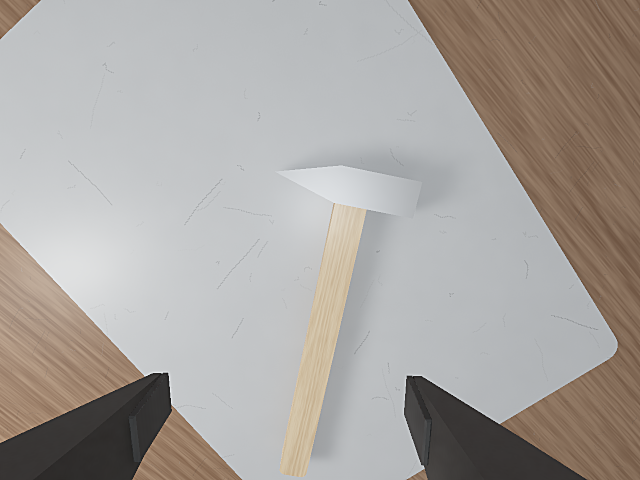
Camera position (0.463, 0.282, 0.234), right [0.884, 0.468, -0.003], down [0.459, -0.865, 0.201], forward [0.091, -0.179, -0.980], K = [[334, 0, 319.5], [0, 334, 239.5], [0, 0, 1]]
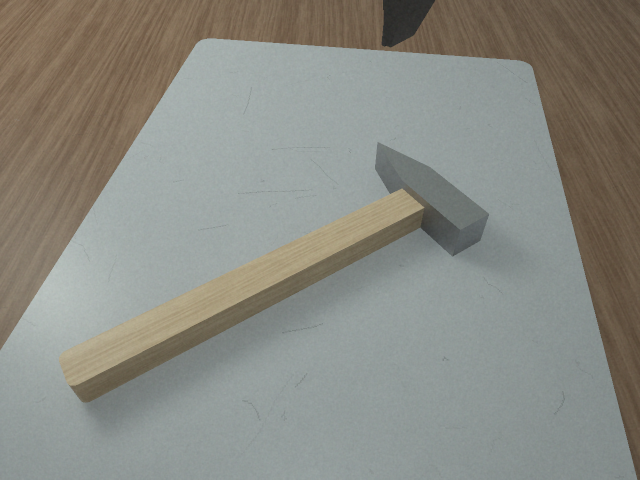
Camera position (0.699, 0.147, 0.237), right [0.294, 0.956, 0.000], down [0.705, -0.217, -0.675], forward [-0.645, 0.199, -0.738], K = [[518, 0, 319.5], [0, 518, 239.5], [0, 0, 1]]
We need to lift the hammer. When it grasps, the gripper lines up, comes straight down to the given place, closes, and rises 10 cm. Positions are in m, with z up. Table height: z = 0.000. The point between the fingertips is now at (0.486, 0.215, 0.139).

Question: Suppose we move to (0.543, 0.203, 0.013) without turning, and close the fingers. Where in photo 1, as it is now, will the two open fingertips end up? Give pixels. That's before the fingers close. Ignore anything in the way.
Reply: (315, 323) and (421, 325)

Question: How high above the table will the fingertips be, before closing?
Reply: 0.013 m

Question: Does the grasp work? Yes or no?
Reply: No

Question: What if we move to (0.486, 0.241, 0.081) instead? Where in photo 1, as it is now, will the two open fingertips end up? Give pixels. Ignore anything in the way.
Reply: (245, 270) and (402, 272)

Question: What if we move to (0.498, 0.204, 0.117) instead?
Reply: (212, 389) and (402, 391)

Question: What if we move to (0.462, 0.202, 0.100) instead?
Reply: (148, 333) and (320, 335)

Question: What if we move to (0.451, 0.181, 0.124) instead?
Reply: (67, 397) and (267, 399)
